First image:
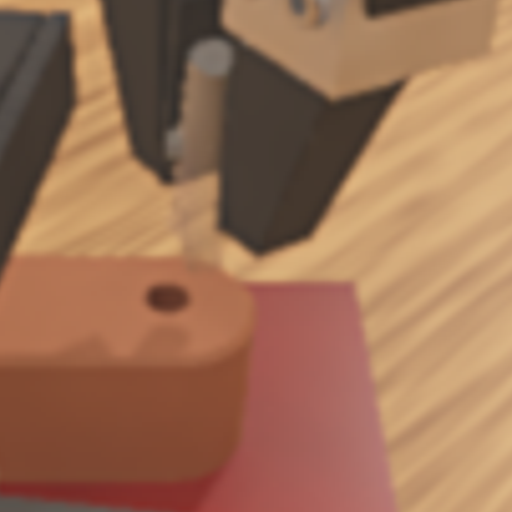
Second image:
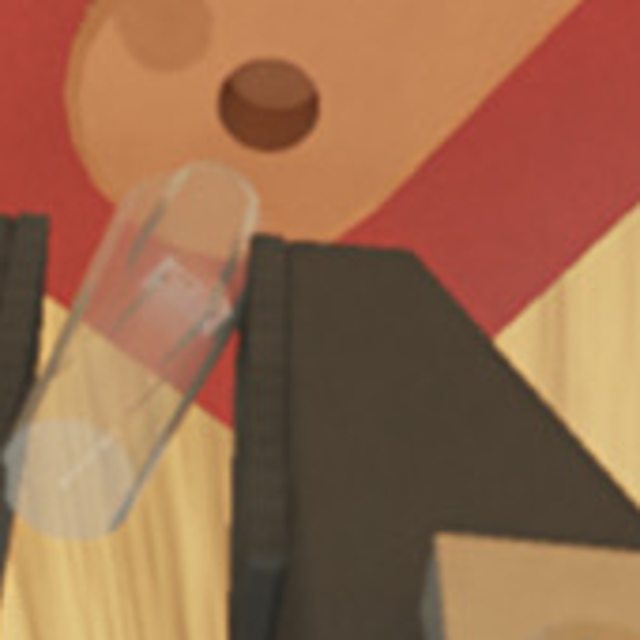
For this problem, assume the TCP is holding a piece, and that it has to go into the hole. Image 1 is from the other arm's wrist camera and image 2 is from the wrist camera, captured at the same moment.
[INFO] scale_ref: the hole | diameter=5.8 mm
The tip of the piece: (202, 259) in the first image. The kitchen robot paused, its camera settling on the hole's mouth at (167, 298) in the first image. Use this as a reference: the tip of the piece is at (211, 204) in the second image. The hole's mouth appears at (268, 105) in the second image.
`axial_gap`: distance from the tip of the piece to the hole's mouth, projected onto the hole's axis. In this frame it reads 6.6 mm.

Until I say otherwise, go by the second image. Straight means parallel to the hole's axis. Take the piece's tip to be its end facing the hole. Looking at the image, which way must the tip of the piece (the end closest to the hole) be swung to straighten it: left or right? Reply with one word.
left
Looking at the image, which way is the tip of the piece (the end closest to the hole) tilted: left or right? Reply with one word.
right
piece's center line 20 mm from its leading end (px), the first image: (210, 141)
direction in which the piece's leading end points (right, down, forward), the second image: [0.28, -0.42, 0.86]
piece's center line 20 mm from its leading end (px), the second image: (133, 355)
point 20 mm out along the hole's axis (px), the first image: (175, 172)
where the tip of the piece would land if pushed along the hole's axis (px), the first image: (199, 298)
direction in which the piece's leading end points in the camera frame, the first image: [-0.09, 0.73, 0.68]
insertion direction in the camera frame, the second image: [0.20, -0.50, 0.84]
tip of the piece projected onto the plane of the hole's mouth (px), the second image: (222, 154)
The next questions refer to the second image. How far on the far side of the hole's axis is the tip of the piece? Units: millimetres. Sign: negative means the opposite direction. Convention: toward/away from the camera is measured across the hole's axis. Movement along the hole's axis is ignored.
3
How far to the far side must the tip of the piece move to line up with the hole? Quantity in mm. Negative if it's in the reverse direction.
-3
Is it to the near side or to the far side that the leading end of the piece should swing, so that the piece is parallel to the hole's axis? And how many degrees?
near side, 4°
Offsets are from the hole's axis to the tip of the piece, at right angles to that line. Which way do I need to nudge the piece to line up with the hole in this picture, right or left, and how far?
Right, 2 mm
